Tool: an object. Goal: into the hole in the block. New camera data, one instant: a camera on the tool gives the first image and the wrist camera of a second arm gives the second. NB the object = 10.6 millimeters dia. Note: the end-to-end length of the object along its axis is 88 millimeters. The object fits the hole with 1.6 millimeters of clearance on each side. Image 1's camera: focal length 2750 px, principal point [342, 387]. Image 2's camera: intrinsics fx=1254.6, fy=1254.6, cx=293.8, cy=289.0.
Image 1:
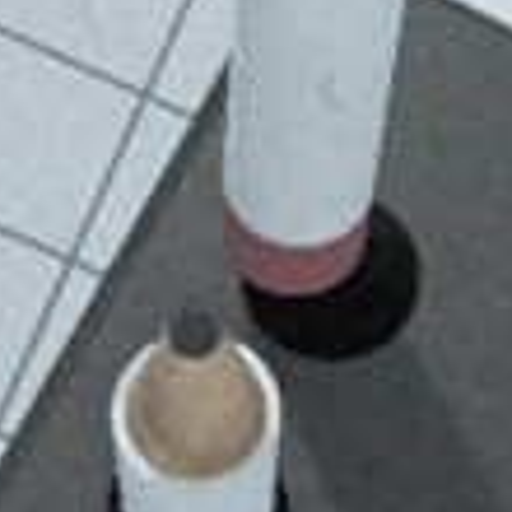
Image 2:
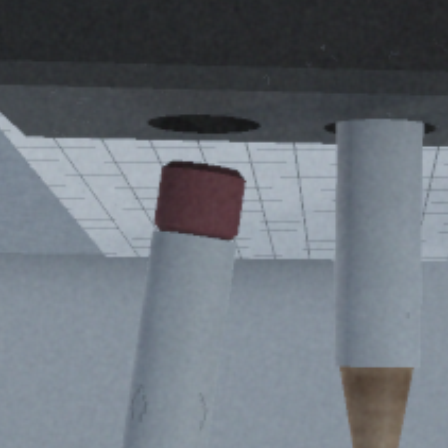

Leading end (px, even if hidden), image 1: [292, 235]
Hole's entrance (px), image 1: [330, 274]
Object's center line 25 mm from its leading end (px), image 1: [311, 62]
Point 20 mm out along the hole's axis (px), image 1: [343, 181]
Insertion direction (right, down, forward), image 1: [-0.05, 0.28, 0.96]
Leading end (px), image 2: [205, 166]
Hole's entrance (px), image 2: [204, 124]
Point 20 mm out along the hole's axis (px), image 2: [201, 288]
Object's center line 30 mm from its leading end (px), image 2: [170, 405]
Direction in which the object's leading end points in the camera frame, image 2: [0.14, -0.99, 0.00]
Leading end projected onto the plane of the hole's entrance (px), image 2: [205, 129]
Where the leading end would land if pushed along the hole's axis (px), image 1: [290, 256]
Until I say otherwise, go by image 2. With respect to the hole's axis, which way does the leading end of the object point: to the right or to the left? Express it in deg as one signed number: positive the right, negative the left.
+7
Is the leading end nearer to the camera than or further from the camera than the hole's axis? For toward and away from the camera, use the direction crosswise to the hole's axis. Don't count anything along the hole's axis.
Further
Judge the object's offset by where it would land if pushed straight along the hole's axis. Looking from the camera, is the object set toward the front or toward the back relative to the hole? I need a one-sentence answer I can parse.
It is set toward the back.
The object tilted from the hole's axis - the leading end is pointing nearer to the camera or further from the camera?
Nearer
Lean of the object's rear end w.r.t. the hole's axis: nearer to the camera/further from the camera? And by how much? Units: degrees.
Further, 2°
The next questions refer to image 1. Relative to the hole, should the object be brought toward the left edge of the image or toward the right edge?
It should be brought toward the right edge.
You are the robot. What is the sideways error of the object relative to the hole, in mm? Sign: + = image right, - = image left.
-3.2 mm
